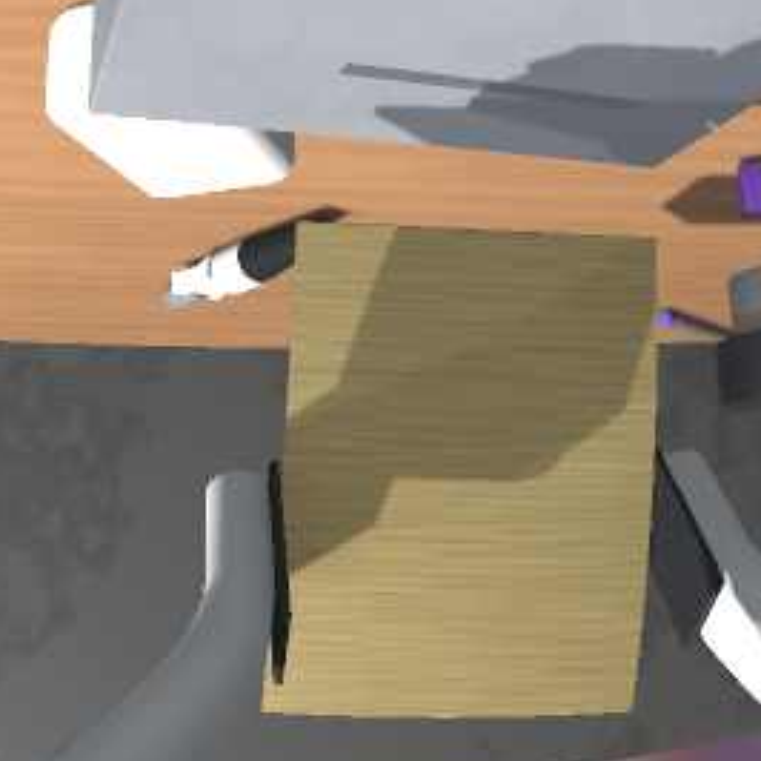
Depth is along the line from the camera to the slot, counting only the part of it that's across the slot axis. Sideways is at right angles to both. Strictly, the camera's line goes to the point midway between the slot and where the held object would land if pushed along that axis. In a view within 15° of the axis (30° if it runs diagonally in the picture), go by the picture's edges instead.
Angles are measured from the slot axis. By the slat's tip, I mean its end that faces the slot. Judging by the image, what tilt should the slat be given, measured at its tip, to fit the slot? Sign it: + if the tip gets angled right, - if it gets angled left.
-6°

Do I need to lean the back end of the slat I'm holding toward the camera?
Yes.

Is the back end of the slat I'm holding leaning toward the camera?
No.

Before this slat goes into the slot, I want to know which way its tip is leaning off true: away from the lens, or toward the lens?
Toward the lens

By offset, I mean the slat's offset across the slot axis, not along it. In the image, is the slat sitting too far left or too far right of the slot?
Left

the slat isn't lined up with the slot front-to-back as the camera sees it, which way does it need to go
back, away from the camera

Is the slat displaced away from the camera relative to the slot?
No

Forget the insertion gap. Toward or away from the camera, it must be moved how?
Away from the camera
